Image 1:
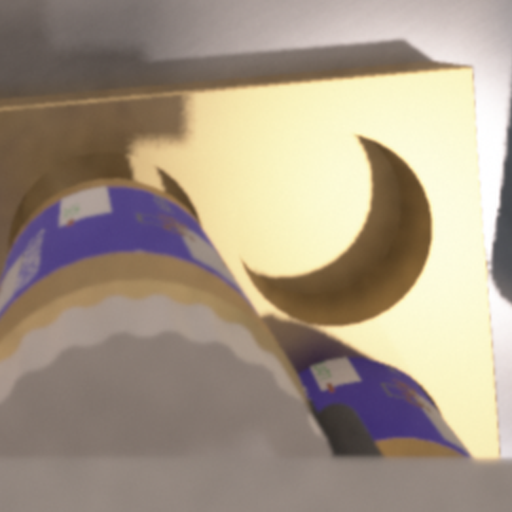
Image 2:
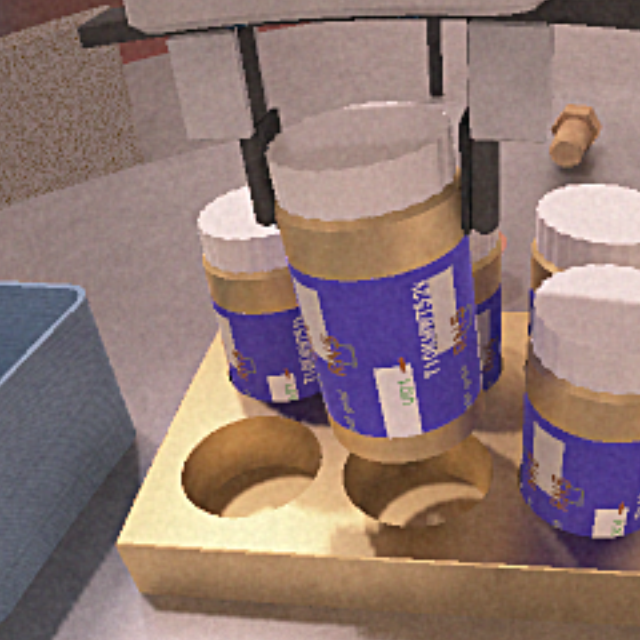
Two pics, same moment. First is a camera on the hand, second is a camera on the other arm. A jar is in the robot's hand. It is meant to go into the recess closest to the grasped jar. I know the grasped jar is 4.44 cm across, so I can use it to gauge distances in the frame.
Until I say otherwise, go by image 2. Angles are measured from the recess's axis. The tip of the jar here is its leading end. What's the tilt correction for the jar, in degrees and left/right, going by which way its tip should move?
4.1° left
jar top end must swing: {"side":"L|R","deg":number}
{"side":"R","deg":4.1}
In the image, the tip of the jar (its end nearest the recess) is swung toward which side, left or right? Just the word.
right
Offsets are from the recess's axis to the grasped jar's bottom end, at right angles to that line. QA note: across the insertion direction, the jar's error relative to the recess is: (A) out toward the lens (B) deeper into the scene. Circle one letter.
B
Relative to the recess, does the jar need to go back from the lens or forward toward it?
Forward toward the lens, 1.1 mm.
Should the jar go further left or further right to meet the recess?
right
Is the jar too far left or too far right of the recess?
left
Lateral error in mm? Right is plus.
-1.4 mm
